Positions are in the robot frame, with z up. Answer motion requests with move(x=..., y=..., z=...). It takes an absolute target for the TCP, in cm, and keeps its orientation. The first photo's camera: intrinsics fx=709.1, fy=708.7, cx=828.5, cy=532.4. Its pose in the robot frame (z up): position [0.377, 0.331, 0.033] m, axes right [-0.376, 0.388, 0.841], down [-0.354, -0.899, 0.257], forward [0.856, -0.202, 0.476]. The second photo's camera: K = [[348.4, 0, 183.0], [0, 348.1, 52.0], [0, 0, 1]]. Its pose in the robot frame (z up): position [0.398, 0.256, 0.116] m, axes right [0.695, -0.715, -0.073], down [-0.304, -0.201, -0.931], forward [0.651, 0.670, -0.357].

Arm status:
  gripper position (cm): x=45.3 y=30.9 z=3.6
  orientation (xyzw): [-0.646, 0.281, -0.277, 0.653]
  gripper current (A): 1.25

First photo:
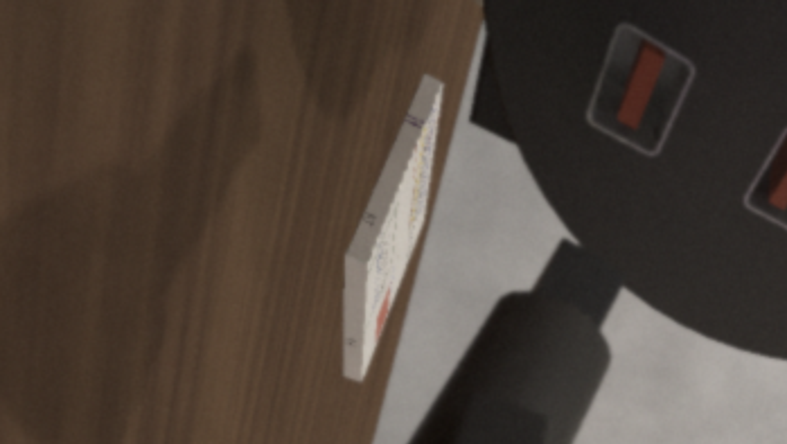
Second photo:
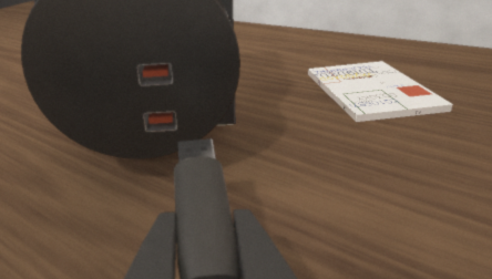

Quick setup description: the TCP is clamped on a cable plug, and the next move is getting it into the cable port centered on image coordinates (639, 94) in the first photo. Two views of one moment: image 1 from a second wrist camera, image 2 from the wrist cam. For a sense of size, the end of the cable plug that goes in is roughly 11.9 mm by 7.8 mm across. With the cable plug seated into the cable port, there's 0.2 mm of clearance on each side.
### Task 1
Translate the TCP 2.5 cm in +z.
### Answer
move(x=45.3, y=30.9, z=6.1)

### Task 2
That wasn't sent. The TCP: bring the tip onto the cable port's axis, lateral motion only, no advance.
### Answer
move(x=44.4, y=31.9, z=3.6)
